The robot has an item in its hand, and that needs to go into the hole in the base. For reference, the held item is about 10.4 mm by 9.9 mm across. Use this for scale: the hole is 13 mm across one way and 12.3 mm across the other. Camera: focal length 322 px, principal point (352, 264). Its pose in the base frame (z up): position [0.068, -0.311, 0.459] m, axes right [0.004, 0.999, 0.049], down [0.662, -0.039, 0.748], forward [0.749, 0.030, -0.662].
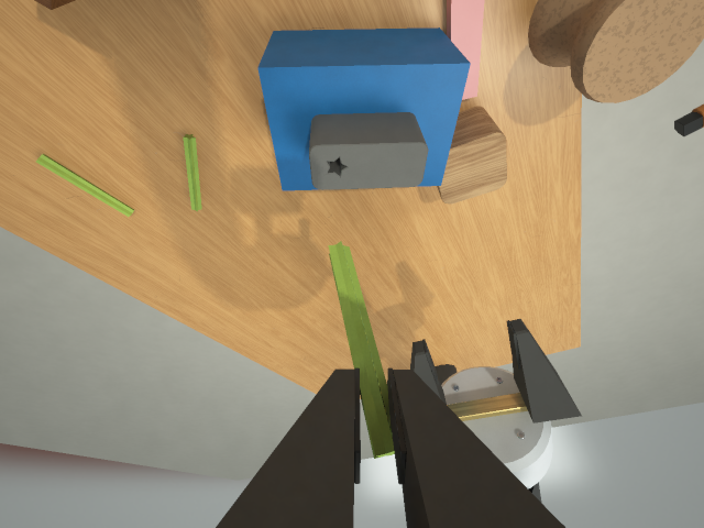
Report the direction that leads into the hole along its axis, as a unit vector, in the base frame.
[0.00, 0.00, -1.00]
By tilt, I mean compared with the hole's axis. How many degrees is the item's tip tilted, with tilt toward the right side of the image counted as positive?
-9°
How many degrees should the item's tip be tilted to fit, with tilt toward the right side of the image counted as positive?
9°
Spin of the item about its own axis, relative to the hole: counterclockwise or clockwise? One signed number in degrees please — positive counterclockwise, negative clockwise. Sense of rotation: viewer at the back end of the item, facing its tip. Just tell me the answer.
0
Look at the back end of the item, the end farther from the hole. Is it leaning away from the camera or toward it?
Away
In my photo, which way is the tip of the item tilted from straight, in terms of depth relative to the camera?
Toward the camera
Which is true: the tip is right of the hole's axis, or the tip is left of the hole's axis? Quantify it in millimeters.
0.4 mm left
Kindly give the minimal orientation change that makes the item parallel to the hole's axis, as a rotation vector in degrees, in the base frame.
[9, -4, 0]
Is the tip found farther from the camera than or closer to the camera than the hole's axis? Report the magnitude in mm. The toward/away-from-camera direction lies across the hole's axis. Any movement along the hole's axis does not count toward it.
0.7 mm farther
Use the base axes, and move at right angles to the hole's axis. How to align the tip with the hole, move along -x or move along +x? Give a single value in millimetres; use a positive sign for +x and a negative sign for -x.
-0.7
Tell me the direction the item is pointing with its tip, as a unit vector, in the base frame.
[-0.07, -0.16, -0.98]
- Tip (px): (337, 248)
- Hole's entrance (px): (336, 167)
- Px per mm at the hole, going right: 1.7
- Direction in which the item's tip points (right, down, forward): [-0.21, -0.78, 0.59]
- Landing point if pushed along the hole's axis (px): (335, 168)
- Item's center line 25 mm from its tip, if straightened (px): (339, 291)
